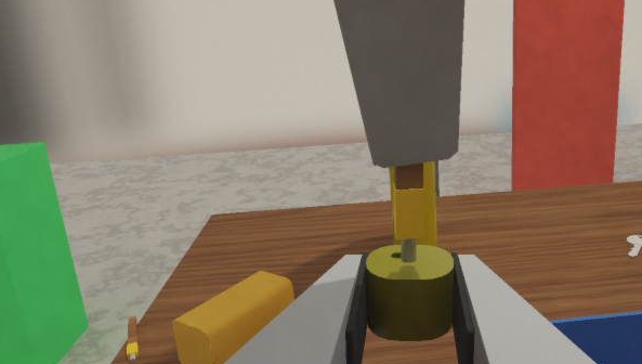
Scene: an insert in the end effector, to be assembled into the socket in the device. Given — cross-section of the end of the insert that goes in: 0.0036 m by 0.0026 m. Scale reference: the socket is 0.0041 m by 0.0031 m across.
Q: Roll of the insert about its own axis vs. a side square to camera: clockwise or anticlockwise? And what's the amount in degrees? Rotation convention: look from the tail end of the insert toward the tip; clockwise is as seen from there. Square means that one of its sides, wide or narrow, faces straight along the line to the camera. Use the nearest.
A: Hard to tell from this view: probably between 13° clockwise and 20° anticlockwise. A closer look or another angle would help.
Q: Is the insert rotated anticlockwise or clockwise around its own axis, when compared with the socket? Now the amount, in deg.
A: Unclear from this view: probably between 2° clockwise and 32° anticlockwise. I'd look again from closer, or from another side.
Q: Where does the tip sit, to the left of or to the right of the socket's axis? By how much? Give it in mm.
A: 2.3 mm right
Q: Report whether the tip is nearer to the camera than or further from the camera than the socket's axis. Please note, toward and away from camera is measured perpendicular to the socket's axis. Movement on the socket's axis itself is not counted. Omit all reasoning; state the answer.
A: Nearer
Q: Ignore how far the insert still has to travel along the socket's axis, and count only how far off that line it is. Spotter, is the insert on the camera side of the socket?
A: Yes
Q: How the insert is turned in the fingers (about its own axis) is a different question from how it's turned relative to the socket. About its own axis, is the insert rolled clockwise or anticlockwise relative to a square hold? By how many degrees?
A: Can't tell exactly from this view: probably between 15° clockwise and 19° anticlockwise. I'd look again from closer, or from another side.
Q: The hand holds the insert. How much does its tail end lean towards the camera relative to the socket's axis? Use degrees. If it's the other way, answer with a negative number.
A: 6
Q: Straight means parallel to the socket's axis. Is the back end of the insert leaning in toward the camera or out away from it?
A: toward
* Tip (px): (408, 259)
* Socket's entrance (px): (399, 255)
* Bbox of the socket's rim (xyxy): [390, 252, 407, 257]
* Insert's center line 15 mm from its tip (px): (408, 202)
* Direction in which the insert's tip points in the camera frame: [0.00, 0.92, 0.38]
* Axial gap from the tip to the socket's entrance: 1.7 mm
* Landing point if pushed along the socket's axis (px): (408, 266)
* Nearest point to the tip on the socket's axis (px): (399, 248)
